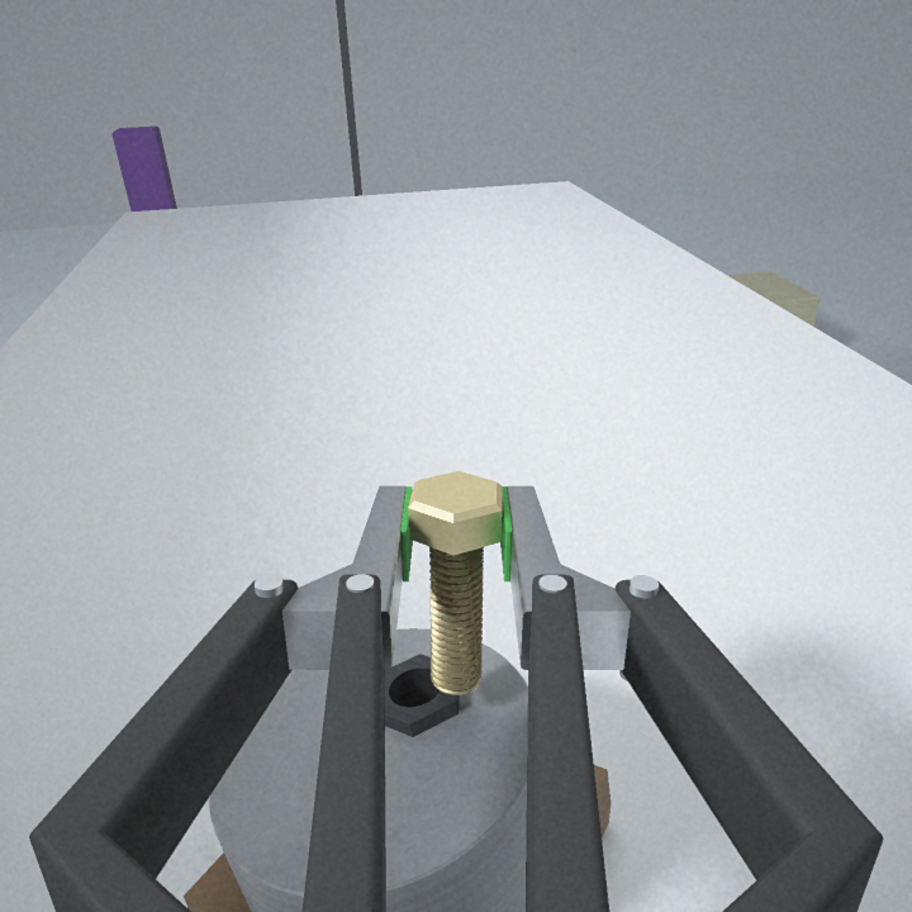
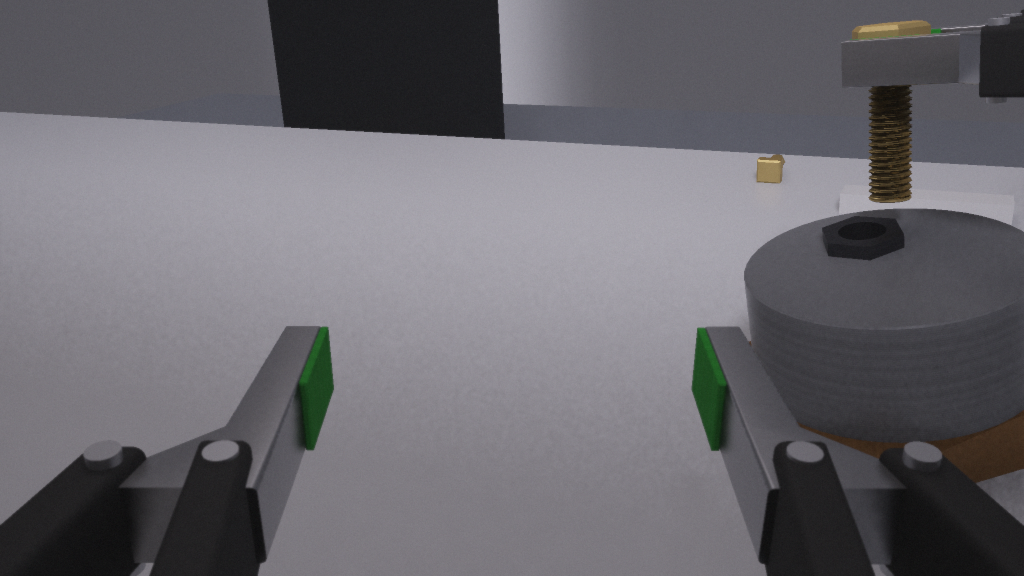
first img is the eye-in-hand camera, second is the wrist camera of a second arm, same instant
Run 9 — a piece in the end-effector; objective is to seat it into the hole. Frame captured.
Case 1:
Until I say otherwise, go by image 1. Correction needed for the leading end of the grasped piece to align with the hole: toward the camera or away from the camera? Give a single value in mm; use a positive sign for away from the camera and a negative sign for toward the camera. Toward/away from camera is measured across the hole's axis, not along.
6.9
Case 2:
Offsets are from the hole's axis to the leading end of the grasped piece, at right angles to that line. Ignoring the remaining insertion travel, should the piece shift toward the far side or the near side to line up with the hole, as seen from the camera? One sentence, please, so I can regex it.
It should shift toward the far side.
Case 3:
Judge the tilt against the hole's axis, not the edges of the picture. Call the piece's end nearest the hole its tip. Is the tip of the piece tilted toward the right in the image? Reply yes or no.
no
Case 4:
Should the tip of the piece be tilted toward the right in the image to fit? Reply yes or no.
yes
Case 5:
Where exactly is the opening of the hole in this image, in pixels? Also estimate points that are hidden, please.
(415,687)
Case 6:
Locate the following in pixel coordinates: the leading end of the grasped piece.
(456,678)
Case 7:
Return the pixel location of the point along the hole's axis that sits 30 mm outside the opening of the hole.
(389,587)
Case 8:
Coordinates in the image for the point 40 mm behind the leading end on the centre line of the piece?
(456,530)
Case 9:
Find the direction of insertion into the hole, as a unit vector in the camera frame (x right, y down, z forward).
[0.17, 0.89, 0.43]
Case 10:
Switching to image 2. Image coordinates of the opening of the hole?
(861,230)
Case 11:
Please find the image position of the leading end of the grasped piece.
(890,199)
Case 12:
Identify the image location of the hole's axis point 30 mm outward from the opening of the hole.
(856,130)
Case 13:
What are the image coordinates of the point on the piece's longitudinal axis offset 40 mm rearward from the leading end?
(890,58)
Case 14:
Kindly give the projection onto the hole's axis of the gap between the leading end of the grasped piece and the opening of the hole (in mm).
5.6 mm
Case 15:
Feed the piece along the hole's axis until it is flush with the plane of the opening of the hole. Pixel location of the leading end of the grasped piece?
(890,216)
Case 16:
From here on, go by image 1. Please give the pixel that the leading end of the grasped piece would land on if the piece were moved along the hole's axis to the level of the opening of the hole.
(460,695)
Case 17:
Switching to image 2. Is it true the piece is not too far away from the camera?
No
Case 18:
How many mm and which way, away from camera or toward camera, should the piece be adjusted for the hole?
9.2 mm toward the camera.
